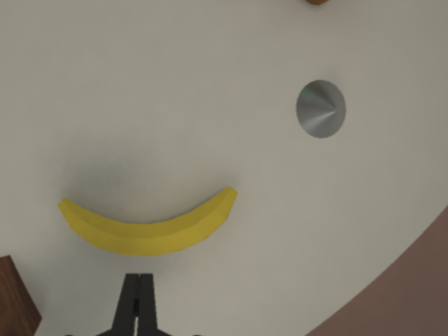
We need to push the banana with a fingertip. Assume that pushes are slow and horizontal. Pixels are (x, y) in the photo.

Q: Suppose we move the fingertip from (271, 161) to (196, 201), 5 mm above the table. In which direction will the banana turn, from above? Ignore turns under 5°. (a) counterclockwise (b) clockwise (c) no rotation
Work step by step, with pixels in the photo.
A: In the photo, it goes mostly left.
The center of mass is at (148, 230).
The push's line passes through the center of mass.
Pushing left, through the center of mass, slides it with almost no turn.
Answer: c
